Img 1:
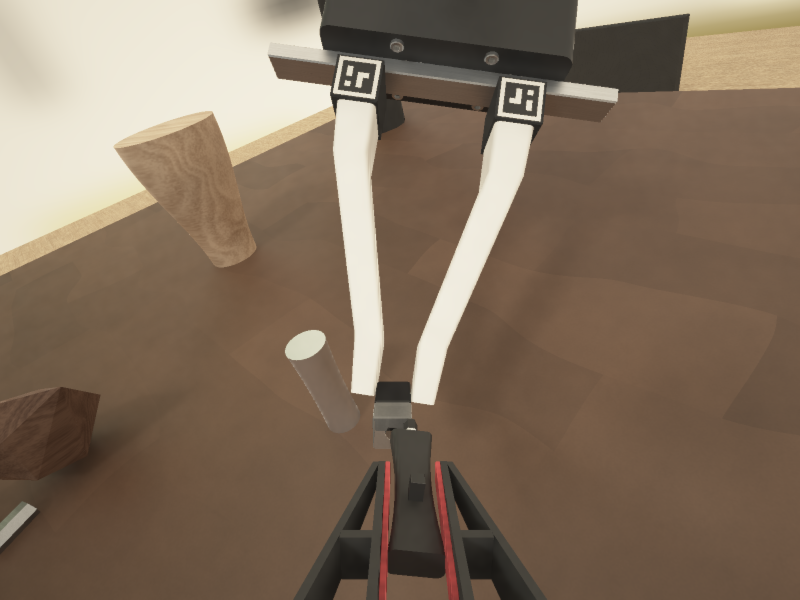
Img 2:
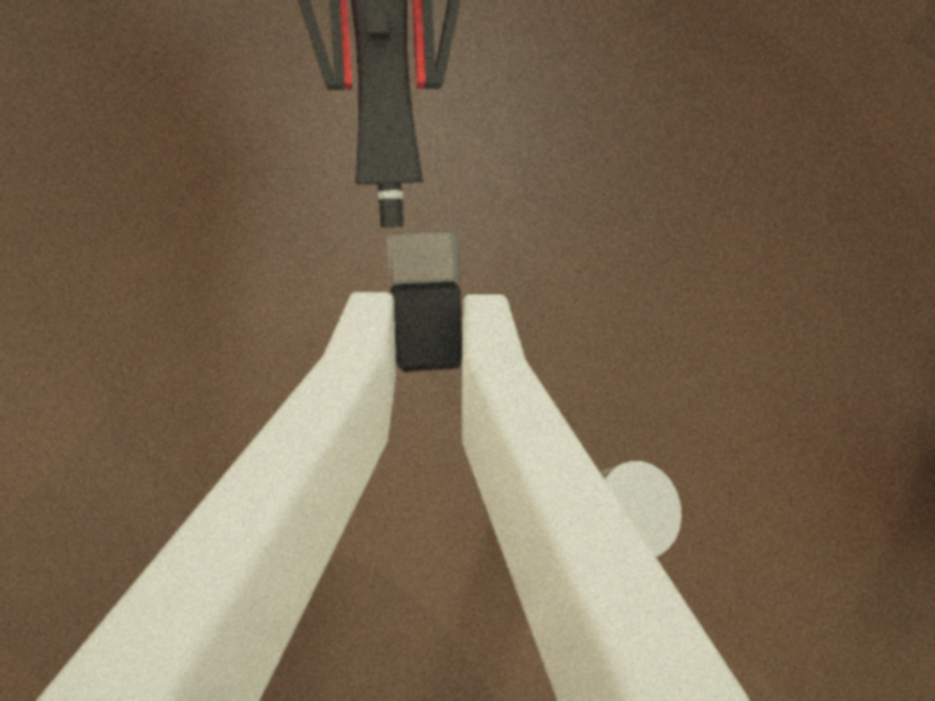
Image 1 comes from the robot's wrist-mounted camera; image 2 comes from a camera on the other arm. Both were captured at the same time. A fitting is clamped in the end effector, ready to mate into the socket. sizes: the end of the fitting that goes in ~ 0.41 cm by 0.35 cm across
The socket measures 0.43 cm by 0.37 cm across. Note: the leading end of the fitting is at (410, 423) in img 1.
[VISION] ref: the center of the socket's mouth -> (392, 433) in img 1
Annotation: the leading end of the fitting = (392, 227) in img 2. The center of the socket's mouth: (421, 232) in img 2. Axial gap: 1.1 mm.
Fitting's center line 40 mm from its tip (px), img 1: (415, 535)
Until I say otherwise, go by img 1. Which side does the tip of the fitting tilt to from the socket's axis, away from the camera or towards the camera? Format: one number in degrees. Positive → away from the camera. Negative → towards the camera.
0
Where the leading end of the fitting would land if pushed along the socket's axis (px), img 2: (392, 233)
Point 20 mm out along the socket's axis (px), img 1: (390, 479)
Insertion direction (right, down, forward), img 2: [0.04, 0.99, 0.14]
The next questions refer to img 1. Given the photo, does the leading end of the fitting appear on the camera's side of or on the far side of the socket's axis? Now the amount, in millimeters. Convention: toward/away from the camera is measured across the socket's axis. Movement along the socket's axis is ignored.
Camera's side, 4.0 mm
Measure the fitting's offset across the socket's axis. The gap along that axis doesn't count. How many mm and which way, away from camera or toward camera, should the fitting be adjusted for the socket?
4.0 mm away from the camera.
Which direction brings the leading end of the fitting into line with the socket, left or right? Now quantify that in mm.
Left, 5.3 mm
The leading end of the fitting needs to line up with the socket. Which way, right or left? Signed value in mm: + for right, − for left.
-5.3
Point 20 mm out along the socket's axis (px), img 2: (415, 116)
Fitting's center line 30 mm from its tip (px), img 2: (381, 43)
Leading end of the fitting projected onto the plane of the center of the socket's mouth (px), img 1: (410, 421)
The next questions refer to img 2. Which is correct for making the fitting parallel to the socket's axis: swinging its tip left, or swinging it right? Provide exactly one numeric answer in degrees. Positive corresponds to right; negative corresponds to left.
0
